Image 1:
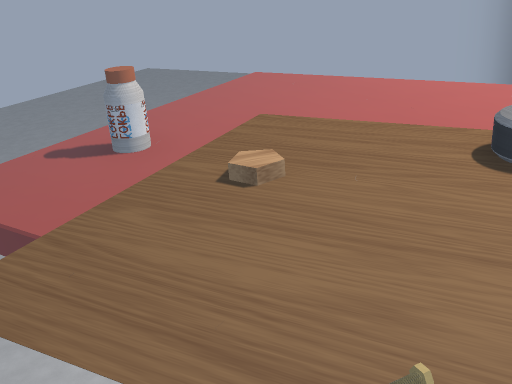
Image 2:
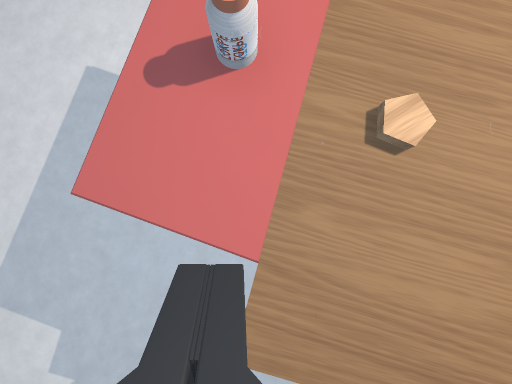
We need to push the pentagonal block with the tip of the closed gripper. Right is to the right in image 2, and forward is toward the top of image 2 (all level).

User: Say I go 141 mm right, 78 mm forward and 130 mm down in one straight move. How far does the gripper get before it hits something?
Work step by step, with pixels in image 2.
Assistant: Path of the gripper's tip: [212, 281] to [420, 143]
Height above the table: 167 mm to 37 mm
Nothing is in the way.
Answer: All the way
